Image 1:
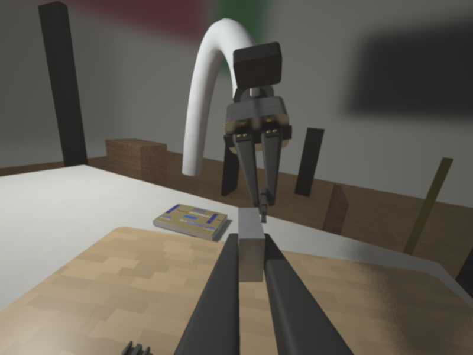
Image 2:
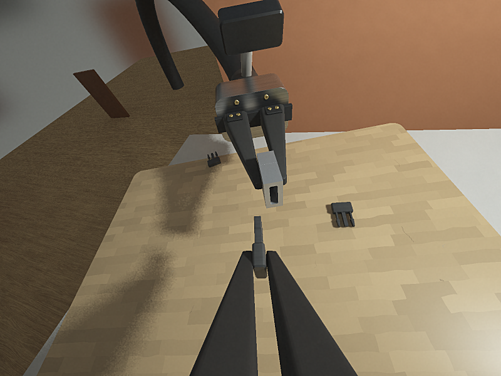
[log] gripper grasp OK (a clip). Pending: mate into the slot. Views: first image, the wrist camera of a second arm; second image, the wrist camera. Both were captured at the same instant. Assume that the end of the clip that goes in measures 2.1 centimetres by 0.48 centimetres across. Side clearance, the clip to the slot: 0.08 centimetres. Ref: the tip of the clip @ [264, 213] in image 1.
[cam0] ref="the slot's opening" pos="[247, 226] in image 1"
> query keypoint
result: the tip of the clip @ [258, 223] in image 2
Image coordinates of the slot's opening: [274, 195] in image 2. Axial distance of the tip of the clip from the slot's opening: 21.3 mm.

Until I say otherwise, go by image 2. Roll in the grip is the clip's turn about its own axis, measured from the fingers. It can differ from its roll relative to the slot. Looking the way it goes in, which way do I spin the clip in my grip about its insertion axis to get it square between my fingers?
Clockwise
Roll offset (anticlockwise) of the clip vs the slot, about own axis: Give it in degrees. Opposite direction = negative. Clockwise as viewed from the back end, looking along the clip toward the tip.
-1
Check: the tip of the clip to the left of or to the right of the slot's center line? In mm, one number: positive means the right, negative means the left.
-15.7
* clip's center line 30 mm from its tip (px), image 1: [263, 199]
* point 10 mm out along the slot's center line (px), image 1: [246, 219]
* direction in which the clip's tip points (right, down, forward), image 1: [-0.11, 0.28, -0.95]
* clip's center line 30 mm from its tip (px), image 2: [260, 265]
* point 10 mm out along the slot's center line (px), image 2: [276, 205]
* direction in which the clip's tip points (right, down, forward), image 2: [-0.01, -0.77, 0.64]
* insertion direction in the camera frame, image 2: [-0.12, -0.74, 0.66]
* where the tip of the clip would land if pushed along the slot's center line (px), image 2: [254, 199]
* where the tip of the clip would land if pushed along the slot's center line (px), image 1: [268, 227]
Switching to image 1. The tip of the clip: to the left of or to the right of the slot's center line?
right
